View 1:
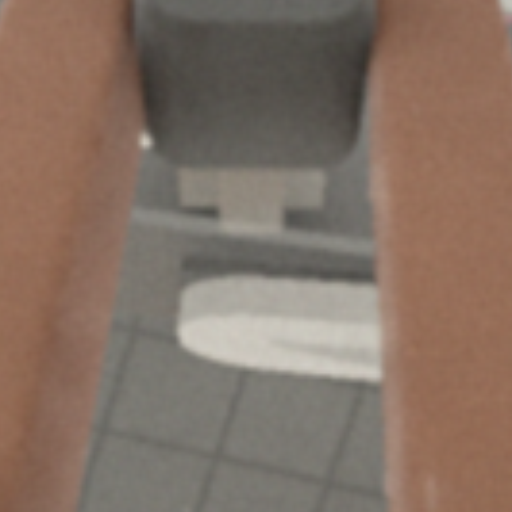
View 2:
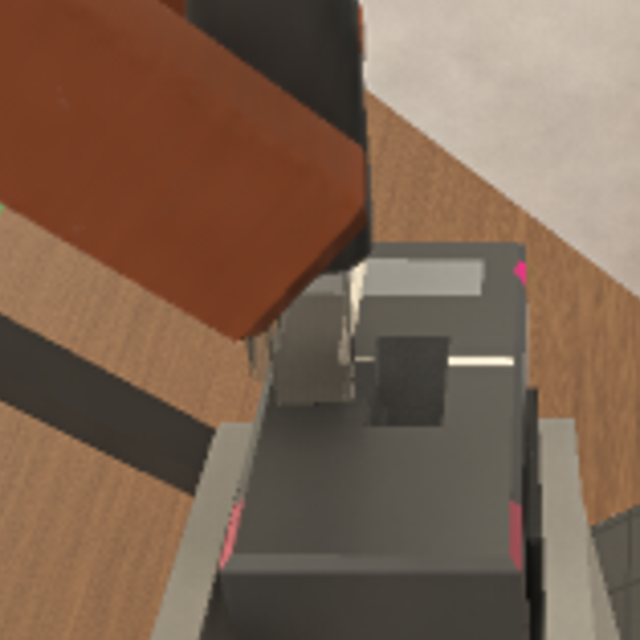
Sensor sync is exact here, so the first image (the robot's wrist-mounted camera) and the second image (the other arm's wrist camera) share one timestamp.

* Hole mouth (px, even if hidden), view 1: (271, 89)
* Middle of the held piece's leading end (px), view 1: (251, 171)
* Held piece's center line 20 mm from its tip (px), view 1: (253, 74)
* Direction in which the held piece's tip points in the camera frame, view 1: [-0.04, 0.43, 0.90]
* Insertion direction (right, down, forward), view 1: [-0.08, 0.42, 0.91]
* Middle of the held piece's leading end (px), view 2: (316, 362)
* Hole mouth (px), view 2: (408, 379)
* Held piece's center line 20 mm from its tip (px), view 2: (294, 170)
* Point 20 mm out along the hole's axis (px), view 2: (392, 197)
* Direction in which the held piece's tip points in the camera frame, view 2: [-0.03, 0.78, 0.63]
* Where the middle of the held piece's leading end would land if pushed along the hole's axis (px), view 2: (318, 373)
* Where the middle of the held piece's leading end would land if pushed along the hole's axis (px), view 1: (251, 177)

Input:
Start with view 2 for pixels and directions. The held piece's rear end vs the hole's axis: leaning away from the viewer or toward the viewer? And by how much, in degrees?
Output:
2 deg away

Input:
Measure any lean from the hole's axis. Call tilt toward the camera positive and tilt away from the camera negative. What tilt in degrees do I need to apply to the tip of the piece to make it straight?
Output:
-2°

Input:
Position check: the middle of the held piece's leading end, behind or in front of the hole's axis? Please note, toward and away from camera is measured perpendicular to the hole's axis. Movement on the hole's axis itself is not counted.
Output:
Behind

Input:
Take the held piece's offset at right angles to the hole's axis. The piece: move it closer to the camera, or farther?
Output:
Closer

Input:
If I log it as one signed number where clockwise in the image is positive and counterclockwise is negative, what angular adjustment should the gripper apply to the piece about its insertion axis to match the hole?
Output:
7°

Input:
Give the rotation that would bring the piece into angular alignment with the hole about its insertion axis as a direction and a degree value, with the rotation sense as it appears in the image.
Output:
clockwise 7 deg
